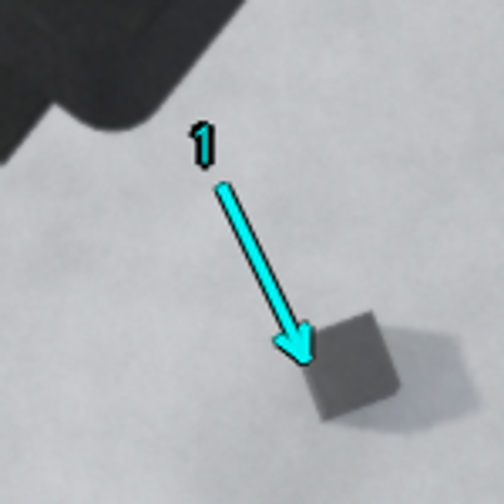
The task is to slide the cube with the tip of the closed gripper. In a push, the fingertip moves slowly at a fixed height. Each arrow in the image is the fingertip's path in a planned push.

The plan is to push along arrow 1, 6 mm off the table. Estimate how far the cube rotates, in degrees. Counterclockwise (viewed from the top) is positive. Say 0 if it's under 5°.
25
